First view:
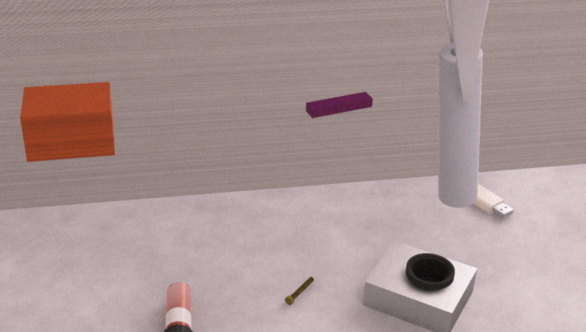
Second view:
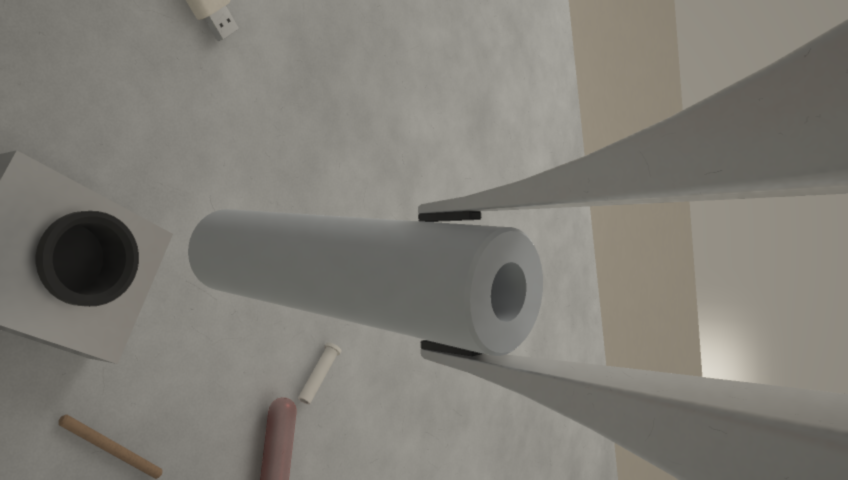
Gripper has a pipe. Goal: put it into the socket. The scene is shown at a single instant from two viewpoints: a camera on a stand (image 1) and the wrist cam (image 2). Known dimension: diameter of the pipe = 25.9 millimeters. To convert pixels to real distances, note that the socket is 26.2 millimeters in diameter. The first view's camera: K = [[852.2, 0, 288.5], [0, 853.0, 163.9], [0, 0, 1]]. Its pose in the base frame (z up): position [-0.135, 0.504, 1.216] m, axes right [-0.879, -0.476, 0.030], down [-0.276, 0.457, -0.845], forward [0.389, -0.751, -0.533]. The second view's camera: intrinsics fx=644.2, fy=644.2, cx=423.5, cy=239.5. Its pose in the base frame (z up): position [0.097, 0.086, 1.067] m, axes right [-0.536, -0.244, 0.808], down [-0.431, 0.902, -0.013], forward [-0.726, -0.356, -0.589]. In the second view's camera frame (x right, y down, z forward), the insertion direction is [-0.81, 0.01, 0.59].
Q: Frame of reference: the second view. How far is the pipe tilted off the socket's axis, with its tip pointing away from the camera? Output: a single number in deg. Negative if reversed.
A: +7

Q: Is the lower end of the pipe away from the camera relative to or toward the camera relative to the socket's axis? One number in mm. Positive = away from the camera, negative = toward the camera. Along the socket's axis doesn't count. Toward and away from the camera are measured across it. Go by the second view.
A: +11

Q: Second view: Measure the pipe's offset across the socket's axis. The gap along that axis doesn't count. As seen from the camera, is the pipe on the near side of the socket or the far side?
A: far

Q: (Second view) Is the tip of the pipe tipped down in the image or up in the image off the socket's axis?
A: Up

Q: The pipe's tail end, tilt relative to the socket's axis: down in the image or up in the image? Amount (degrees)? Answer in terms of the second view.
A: Down, 5°
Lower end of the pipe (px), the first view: [457, 195]
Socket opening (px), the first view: [430, 268]
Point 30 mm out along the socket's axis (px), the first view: [435, 234]
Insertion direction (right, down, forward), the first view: [-0.03, 0.85, 0.53]
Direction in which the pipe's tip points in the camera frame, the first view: [0.10, 0.80, 0.59]
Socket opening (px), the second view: [93, 258]
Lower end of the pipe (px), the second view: [227, 250]
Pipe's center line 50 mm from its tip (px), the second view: [325, 264]
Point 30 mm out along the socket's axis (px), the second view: [139, 258]
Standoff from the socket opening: 61 mm
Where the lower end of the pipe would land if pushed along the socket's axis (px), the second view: [123, 250]
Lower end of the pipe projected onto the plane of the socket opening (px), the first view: [446, 266]
